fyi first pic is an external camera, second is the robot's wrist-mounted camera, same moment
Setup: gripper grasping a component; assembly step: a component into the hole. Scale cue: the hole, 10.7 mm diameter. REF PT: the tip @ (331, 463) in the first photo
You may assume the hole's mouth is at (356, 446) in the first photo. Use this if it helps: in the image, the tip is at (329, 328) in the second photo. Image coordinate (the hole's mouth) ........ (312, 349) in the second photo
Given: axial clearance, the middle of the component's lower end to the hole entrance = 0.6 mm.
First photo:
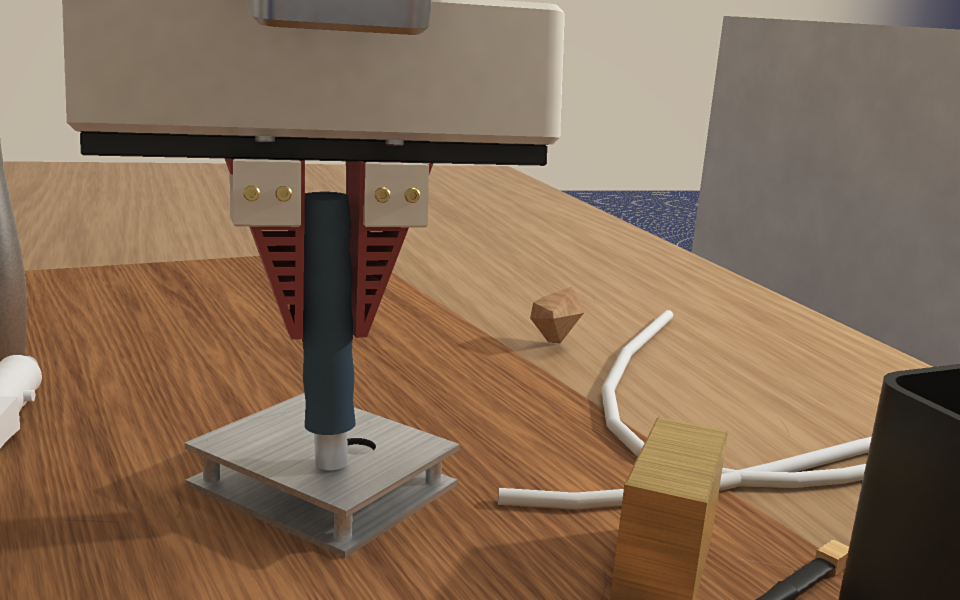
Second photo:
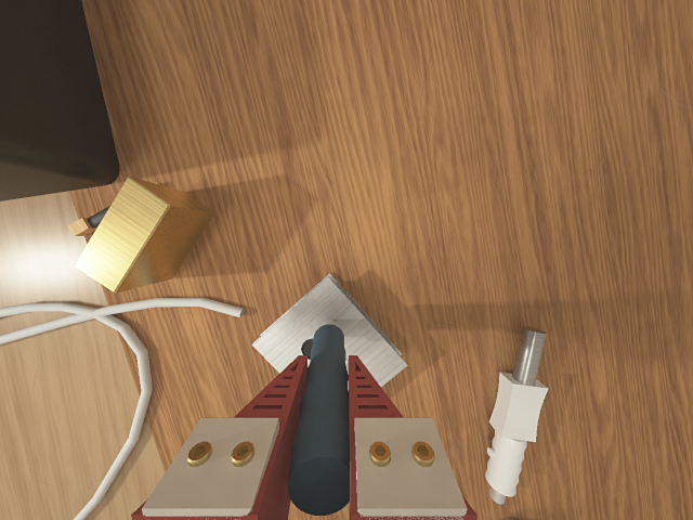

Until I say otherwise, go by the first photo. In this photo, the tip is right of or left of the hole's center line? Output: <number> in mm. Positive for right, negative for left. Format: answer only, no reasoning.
-7
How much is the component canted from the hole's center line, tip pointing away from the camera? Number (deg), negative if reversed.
-1
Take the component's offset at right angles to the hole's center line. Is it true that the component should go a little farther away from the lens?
Yes
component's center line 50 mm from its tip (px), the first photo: (326, 299)
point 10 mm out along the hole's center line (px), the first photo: (357, 416)
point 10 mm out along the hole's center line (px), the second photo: (309, 358)
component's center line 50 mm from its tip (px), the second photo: (326, 391)
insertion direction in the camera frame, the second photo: [0.00, -0.10, 0.99]
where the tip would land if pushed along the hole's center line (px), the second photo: (329, 328)
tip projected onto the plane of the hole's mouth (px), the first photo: (331, 465)
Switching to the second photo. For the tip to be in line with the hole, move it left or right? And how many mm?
left, 6 mm
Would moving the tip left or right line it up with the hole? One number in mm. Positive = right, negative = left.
-6
